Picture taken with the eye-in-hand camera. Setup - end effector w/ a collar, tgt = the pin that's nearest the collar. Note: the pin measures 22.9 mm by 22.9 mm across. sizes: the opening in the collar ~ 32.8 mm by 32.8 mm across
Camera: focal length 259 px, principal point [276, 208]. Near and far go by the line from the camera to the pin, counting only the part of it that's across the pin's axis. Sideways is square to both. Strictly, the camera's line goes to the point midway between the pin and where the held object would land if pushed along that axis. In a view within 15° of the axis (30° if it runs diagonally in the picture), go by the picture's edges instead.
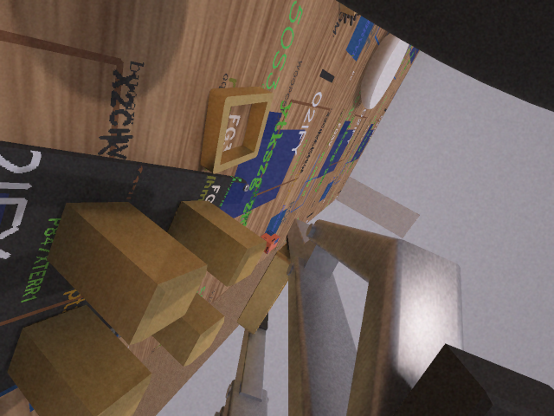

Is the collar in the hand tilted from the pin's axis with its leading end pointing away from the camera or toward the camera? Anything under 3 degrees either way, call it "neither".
Toward
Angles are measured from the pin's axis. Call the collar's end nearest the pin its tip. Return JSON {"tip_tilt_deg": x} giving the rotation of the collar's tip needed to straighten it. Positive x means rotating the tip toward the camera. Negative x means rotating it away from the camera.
{"tip_tilt_deg": -5}
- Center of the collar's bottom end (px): [269, 273]
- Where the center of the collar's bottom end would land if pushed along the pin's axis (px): [255, 262]
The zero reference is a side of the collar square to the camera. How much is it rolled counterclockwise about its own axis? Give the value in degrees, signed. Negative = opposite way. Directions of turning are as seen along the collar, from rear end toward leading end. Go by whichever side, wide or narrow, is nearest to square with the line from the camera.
27
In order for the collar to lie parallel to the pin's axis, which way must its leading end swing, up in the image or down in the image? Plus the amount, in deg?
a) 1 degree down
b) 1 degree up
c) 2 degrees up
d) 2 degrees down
c
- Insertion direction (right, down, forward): [-0.81, -0.52, 0.29]
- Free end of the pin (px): [250, 264]
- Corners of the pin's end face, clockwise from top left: [250, 253], [266, 246], [250, 274], [233, 284]
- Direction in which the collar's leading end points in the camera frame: [-0.84, -0.51, 0.19]
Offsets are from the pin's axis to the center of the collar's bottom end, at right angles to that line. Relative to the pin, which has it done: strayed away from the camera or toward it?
away
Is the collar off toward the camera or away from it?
away
